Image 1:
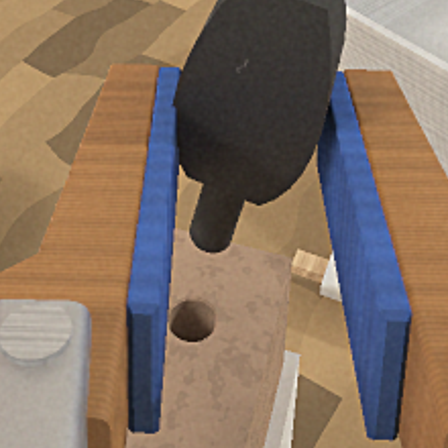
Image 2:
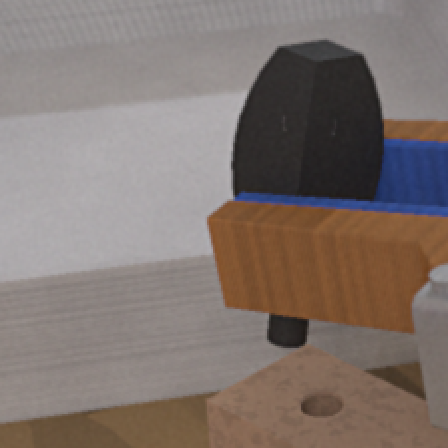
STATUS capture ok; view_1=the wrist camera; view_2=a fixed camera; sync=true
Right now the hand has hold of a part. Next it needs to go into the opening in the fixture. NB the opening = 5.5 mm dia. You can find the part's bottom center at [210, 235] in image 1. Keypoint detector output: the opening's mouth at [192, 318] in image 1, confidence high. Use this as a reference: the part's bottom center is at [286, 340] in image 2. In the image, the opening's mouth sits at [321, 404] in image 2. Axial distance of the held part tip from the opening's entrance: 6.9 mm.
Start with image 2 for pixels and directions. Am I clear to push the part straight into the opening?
No. Swing the part's top 9° left and 7° closer to the camera, pivoting on its bottom. Shift the part 0.4 cm right and 0.5 cm closer to the camera. Then slide it straight in.
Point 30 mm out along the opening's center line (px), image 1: [194, 116]
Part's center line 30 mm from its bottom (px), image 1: [271, 43]
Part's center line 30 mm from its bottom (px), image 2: [313, 117]
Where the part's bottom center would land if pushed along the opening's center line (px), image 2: [288, 386]
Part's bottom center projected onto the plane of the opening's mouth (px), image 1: [209, 276]

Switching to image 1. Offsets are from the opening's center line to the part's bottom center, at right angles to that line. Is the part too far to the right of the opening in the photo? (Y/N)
Y
